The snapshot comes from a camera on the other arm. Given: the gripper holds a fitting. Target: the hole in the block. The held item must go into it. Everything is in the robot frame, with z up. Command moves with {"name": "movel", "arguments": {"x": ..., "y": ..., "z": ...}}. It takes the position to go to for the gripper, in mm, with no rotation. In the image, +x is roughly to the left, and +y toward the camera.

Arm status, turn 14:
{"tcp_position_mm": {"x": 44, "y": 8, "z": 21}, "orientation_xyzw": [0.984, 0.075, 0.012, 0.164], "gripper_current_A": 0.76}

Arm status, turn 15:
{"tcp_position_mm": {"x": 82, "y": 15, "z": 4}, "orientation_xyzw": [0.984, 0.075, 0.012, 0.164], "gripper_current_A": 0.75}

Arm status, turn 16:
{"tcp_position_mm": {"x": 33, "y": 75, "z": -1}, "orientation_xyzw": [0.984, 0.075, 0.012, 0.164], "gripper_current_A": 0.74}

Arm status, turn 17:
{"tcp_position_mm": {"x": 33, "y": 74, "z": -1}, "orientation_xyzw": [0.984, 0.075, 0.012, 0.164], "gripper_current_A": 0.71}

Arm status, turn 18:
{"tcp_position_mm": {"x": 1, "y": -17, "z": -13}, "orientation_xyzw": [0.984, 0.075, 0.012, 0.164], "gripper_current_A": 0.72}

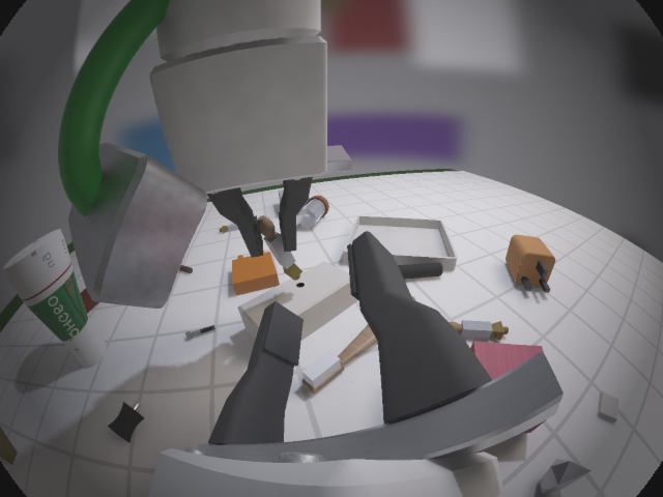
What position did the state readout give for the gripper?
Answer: {"x": 1, "y": -17, "z": -13}
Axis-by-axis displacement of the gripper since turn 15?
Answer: {"x": -81, "y": -32, "z": -17}
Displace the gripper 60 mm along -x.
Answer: {"name": "movel", "arguments": {"x": -59, "y": -17, "z": -13}}
